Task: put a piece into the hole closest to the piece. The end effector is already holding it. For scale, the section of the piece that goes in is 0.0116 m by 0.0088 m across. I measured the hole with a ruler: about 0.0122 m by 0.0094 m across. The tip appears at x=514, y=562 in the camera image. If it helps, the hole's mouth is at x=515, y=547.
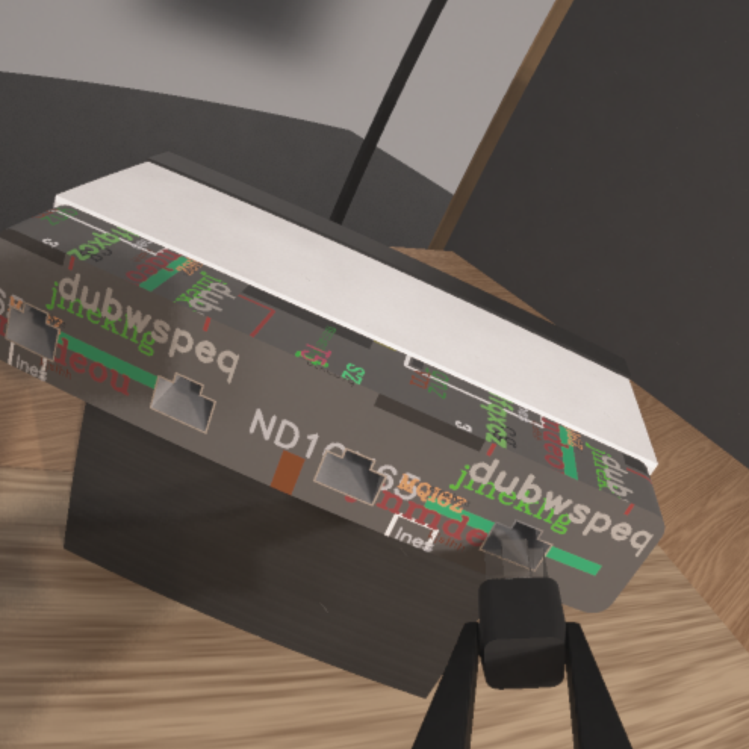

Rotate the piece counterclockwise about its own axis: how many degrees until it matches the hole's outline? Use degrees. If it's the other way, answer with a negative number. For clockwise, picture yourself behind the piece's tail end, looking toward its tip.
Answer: -27
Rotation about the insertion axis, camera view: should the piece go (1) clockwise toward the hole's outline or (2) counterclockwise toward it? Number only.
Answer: 1
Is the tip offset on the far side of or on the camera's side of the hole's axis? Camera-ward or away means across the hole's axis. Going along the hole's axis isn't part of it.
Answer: Far side
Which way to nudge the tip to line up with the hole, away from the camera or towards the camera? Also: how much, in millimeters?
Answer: Towards, 1 mm
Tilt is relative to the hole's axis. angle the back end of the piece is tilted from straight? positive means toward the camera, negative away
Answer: +8°
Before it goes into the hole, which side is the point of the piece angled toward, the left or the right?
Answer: It's angled toward the left.
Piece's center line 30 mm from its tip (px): x=523, y=652
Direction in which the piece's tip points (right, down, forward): [-0.06, -0.35, 0.94]
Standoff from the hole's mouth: 4 mm
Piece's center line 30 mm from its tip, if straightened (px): x=515, y=670
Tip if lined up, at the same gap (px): x=516, y=557
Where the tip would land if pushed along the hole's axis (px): x=514, y=552
